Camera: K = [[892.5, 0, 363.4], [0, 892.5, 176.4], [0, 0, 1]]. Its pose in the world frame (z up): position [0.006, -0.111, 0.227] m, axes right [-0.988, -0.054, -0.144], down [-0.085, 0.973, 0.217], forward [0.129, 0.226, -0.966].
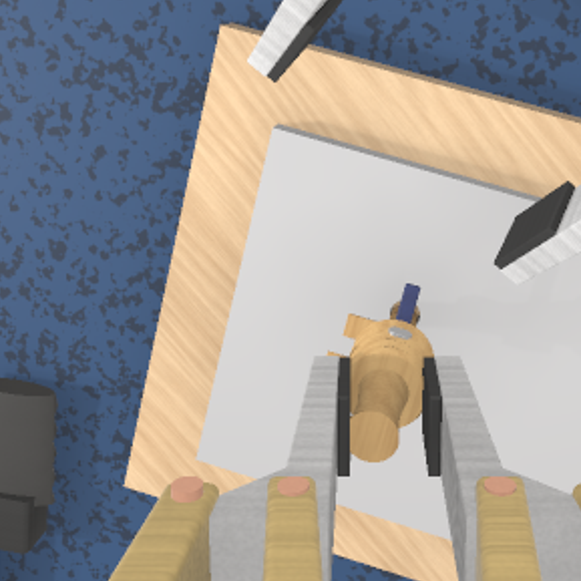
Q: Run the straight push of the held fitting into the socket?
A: Yes. It's lined up and straight, so guide it straight in.
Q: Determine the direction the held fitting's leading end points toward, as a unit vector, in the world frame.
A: [0.00, 0.00, -1.00]
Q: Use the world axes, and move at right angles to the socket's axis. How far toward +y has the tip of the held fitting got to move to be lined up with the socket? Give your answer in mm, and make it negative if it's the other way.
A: 0
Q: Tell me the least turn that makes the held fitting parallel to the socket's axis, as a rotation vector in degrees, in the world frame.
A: [0, 0, 0]
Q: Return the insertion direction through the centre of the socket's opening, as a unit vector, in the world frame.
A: [0.00, 0.00, -1.00]
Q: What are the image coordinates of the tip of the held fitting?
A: [404, 316]
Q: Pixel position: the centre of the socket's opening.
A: [405, 314]
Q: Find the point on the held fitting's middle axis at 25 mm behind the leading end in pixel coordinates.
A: [392, 358]
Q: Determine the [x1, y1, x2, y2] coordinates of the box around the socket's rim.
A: [390, 300, 420, 328]
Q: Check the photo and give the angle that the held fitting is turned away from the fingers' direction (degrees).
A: 8
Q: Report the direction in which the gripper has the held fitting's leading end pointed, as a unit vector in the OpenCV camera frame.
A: [0.14, -0.22, 0.97]
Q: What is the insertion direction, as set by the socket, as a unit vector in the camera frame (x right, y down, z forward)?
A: [0.14, -0.22, 0.97]
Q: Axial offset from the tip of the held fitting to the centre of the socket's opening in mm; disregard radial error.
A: 2 mm
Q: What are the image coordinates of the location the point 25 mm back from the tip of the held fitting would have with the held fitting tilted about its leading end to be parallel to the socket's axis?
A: [392, 358]
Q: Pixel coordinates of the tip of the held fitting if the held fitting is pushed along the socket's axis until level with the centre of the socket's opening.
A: [405, 313]
